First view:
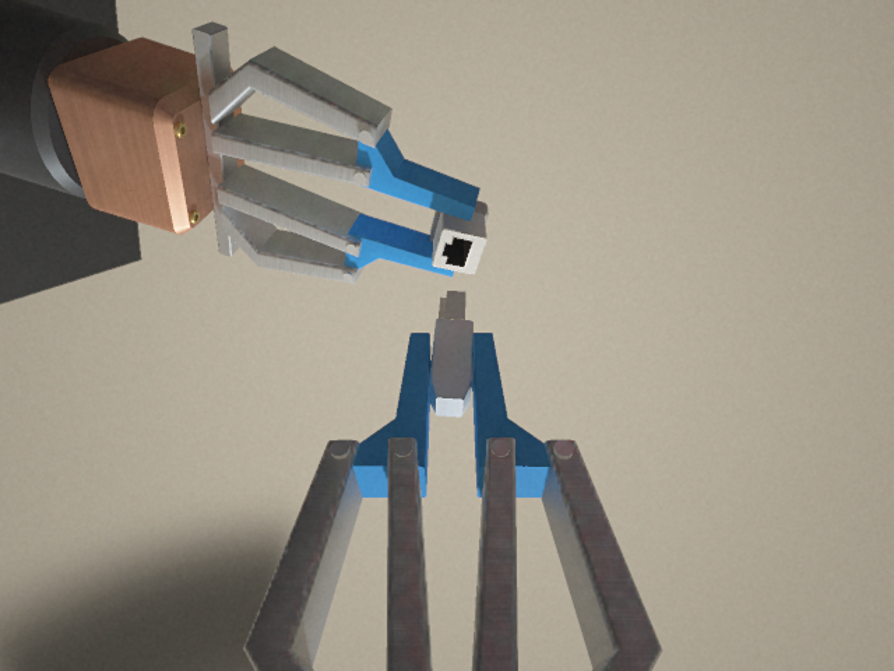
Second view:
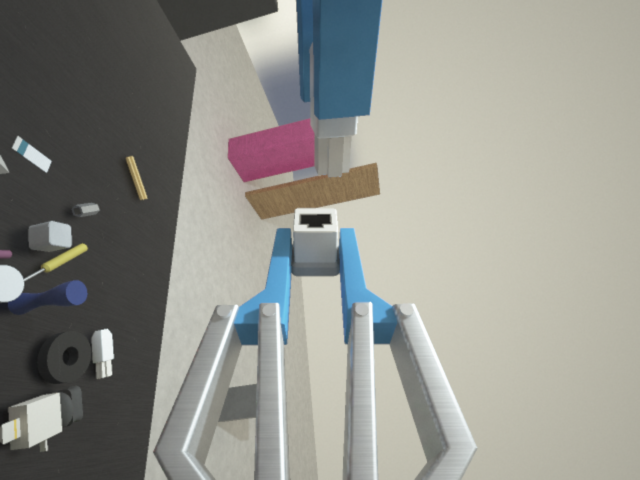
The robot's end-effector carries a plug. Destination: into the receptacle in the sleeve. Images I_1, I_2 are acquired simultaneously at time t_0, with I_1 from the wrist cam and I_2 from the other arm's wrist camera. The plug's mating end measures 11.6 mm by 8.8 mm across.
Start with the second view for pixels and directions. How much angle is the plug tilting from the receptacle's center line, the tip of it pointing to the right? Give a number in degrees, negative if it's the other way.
0
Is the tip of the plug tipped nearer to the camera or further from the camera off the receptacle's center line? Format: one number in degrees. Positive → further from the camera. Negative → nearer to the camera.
3
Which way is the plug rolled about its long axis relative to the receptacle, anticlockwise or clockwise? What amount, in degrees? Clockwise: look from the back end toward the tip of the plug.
12 degrees anticlockwise
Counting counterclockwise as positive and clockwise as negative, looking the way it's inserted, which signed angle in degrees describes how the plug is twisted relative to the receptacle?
12°
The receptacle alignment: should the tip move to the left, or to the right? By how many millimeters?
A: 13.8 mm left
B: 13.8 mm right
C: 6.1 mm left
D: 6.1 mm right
C
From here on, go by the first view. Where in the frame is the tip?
(455, 303)
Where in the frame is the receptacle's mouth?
(458, 252)
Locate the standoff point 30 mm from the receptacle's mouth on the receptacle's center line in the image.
(459, 306)
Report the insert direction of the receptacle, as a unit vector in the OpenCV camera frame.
[0.01, -0.72, 0.70]
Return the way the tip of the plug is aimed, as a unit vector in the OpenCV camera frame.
[0.05, -0.71, 0.70]
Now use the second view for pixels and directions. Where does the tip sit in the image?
(331, 170)
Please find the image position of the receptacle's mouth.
(315, 219)
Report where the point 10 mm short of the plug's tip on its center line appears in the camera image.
(332, 144)
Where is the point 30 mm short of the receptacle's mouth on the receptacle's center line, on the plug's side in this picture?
(315, 149)
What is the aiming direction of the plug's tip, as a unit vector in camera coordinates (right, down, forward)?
[-0.01, 0.77, 0.64]
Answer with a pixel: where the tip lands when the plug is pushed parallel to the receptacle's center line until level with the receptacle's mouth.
(330, 218)
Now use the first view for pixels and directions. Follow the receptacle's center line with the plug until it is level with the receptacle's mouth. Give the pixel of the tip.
(455, 265)
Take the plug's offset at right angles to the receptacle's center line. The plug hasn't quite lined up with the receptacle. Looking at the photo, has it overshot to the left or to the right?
It has overshot to the left.
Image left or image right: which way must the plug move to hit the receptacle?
Image right
